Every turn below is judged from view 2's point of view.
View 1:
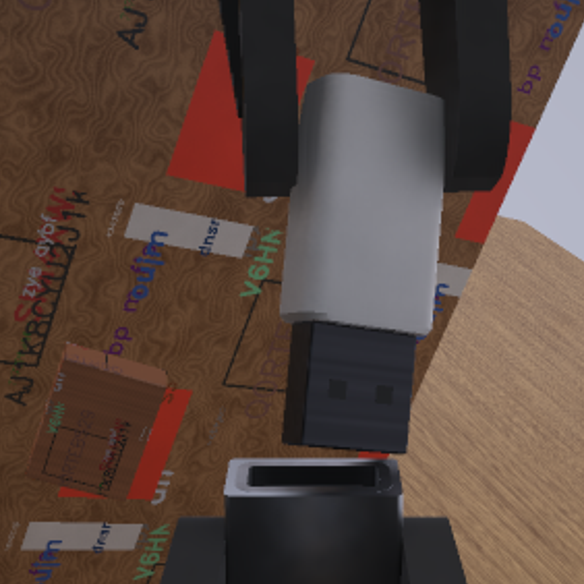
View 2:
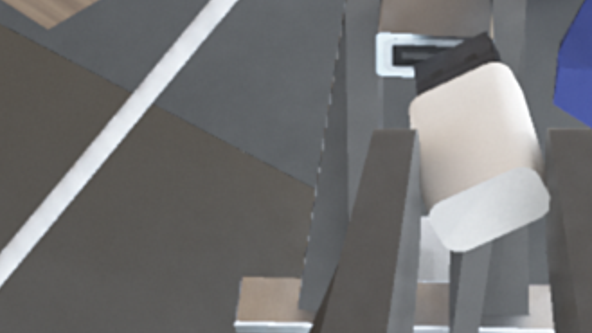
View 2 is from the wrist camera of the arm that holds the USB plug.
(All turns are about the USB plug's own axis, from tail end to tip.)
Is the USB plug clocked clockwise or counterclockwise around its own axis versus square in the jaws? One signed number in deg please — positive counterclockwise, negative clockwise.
+24
